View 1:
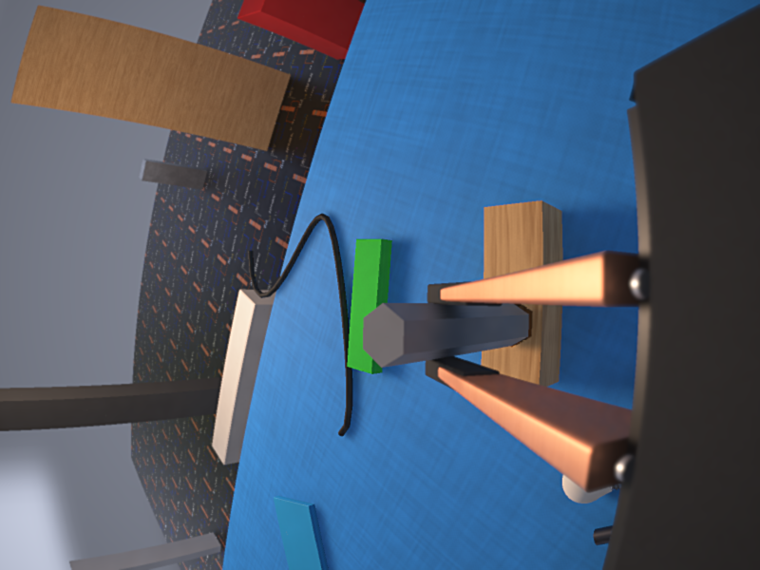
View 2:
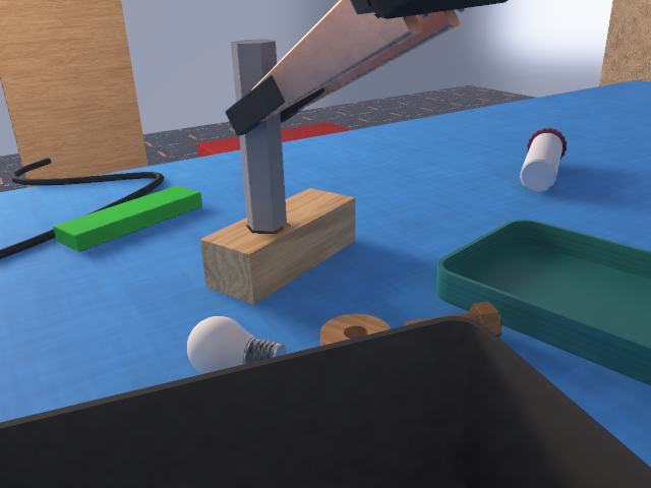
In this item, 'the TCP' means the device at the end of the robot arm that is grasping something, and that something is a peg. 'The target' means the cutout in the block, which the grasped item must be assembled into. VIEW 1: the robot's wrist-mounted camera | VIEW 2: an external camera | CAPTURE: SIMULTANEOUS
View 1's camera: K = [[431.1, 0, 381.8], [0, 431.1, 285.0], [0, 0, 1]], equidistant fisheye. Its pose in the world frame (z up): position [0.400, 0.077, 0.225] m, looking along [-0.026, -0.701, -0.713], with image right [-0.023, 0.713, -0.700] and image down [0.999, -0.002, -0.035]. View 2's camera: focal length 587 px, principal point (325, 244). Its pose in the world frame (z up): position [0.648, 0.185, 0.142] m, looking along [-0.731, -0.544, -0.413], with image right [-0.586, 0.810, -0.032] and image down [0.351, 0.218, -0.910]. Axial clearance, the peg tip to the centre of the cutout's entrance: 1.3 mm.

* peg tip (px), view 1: (511, 324)
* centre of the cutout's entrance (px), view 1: (513, 323)
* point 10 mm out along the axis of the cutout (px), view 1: (504, 323)
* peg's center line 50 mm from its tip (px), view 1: (461, 329)
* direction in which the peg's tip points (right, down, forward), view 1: [0.70, 0.03, 0.72]
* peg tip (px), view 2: (267, 224)
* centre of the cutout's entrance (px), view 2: (268, 225)
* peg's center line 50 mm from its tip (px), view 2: (260, 140)
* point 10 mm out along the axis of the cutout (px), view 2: (267, 209)
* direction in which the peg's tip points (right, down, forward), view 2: [0.03, 0.91, 0.42]
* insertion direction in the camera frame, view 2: [0.03, 0.91, 0.41]
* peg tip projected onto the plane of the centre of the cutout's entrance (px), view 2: (267, 226)
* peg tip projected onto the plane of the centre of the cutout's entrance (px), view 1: (512, 324)

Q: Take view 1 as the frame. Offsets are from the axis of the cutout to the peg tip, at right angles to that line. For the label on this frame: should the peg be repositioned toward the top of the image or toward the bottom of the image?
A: Top

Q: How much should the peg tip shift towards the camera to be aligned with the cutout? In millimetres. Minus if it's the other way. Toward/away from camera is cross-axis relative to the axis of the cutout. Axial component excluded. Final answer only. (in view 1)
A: 0.1

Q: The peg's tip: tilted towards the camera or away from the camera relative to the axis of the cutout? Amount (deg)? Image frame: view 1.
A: away, 0.2 degrees
